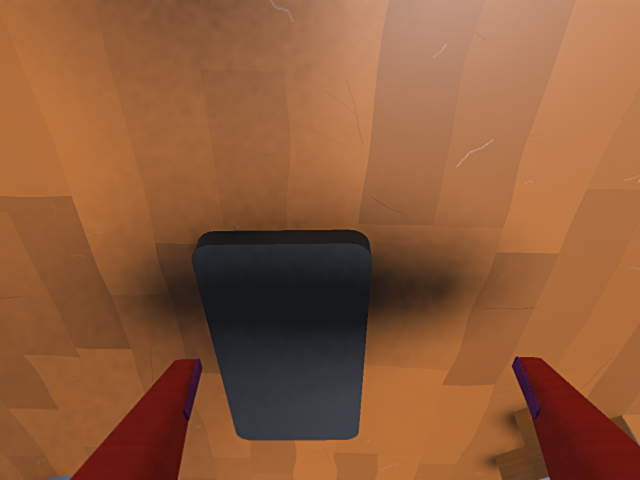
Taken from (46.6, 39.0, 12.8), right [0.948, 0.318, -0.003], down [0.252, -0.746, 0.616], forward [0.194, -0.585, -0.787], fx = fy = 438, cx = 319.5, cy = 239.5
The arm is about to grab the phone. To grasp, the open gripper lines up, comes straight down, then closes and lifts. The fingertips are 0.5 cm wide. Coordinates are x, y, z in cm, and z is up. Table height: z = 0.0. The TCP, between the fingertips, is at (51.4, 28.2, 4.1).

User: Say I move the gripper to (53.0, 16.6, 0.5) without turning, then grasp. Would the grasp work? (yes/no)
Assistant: no
